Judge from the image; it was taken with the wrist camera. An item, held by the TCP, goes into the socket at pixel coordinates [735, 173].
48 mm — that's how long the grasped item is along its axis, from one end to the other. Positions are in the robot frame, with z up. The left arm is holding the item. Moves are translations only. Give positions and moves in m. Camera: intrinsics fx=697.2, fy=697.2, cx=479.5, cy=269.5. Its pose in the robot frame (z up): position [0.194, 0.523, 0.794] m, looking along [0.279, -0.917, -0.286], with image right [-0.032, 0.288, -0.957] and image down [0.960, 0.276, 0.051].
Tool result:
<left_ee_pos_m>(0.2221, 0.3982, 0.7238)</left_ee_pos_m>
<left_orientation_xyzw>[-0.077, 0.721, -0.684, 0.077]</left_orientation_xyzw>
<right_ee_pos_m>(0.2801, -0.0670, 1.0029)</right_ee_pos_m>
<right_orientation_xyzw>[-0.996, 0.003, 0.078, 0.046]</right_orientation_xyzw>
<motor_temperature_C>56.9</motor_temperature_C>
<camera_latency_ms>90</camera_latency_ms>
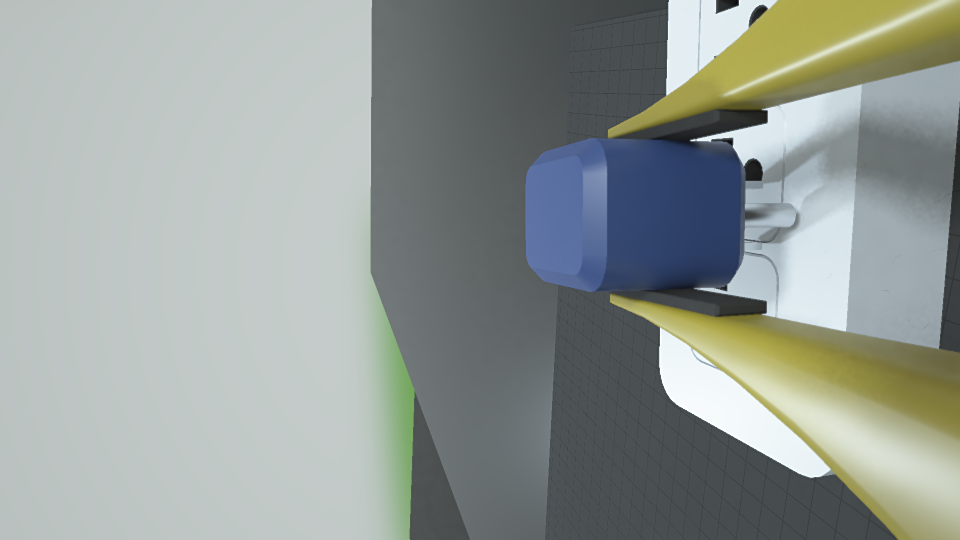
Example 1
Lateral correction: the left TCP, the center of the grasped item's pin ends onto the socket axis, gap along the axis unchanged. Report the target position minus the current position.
(-0.0063, -0.0151, 0.0000)
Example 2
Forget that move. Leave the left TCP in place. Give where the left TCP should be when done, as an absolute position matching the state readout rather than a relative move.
(0.2221, 0.3982, 0.7238)
